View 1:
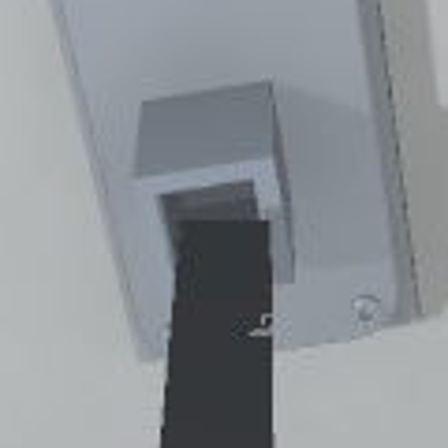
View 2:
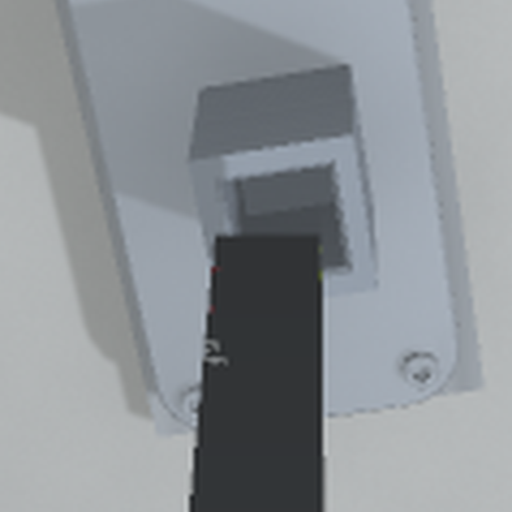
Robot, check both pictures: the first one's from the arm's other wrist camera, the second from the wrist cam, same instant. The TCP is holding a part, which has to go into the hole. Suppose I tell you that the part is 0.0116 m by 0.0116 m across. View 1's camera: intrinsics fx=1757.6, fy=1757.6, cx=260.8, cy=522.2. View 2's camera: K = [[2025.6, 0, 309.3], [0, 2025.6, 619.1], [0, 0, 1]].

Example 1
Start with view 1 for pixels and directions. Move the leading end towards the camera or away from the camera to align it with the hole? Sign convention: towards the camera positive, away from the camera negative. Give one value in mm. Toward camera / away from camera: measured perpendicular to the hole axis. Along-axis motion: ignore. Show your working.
View 1: leading end at (226, 259), hole at (215, 232)
View 2: leading end at (268, 281), hole at (284, 226)
Let g be the gap along the axis, d the offset away from view 1's camera, and s the offset to the right in view 1
s ≈ 1.5 mm
In view 1 it looks 3.5 mm out along the axis: 0.45 g + 0.89 d - 0.01 s = 3.5
In view 2 it looks 6.0 mm out along the axis: 0.37 g - 0.93 d + 0.01 s = 6.0
Solving: g = 11.5 mm, d = -1.9 mm
=> -1.9
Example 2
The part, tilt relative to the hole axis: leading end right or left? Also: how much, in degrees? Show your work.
Leading end at (226, 259)
30 mm back along its center line: (221, 375)
If it were straight, that would be at (223, 383)
The difference has a component of 2.1 px left
At about 8.7 px/mm, that's 2.1 / 8.7 = 0.2 mm
Its rear end leans asin(0.2 / 30) = 0° that way
=> 0°
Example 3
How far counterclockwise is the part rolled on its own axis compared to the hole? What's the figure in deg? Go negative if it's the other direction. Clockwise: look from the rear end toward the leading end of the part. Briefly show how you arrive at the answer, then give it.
Across its leading end, its midline runs from (186, 259) to (265, 259)
Matched to the hole, that would run from (187, 265) to (264, 253)
So it's rolled about 10° clockwise
=> -10
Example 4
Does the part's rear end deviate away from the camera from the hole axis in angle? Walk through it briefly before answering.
If it were straight, the part would be seen about 28° from end-on
It's seen about 26° from end-on
Its rear end leans 28 - 26 = 2° towards the camera, so its leading end points away from the camera
=> no
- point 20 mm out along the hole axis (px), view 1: (213, 305)
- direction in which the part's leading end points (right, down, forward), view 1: [0.00, -0.57, 0.82]
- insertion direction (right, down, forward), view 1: [-0.01, -0.59, 0.81]
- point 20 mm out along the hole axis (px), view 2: (281, 297)
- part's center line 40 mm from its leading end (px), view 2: (261, 462)
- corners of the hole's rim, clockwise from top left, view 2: (220, 183), (329, 166), (346, 268), (240, 285)
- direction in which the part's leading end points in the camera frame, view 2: [0.00, -0.57, 0.82]
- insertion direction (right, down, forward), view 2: [0.01, -0.54, 0.84]
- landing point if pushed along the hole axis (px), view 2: (271, 241)
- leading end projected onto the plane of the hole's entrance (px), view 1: (226, 219)
